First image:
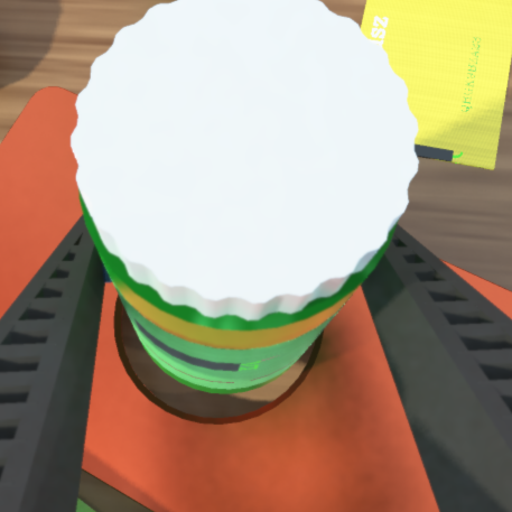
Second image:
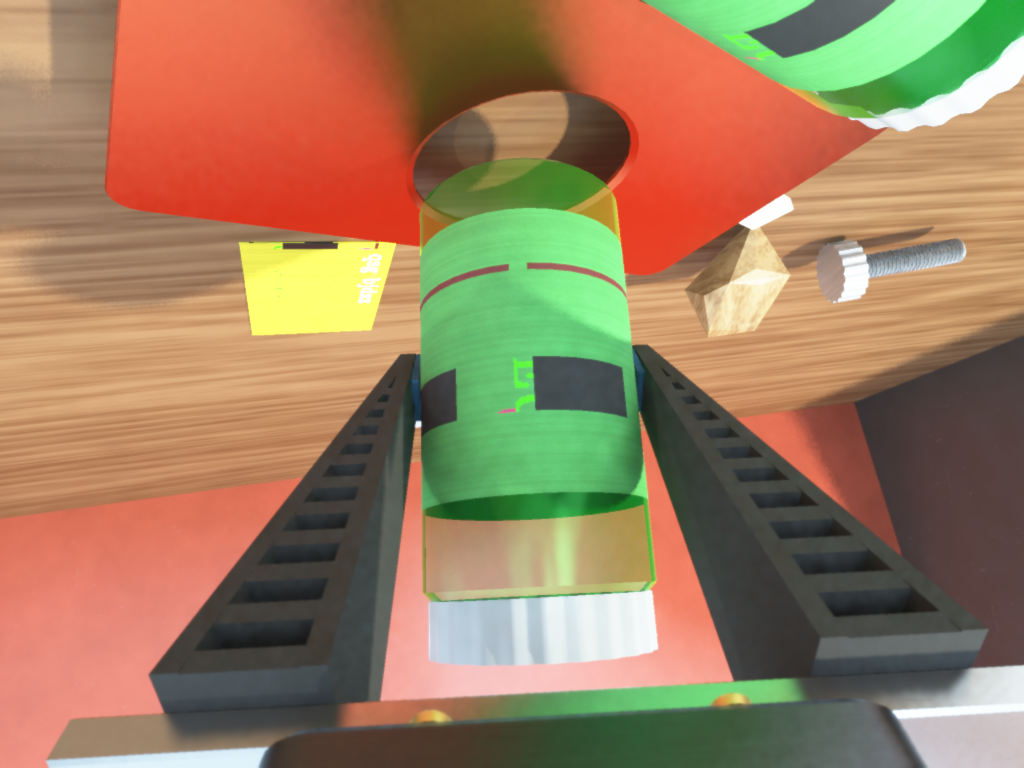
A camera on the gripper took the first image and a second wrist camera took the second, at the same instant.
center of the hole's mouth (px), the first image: (217, 315)
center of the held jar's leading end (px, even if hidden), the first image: (224, 301)
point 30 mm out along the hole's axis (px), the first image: (205, 290)
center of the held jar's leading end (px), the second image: (518, 213)
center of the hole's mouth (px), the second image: (523, 172)
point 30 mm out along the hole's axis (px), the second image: (542, 270)
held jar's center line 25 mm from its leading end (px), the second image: (522, 297)
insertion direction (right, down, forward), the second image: [-0.17, -0.95, 0.26]
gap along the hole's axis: 12 mm
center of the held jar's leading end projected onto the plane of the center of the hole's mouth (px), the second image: (511, 177)
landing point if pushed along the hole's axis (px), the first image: (228, 310)
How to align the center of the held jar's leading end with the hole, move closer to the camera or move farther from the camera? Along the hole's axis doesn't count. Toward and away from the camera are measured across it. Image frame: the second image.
closer
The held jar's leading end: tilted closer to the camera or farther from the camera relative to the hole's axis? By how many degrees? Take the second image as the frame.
3° farther
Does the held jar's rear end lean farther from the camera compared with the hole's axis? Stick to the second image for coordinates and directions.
no
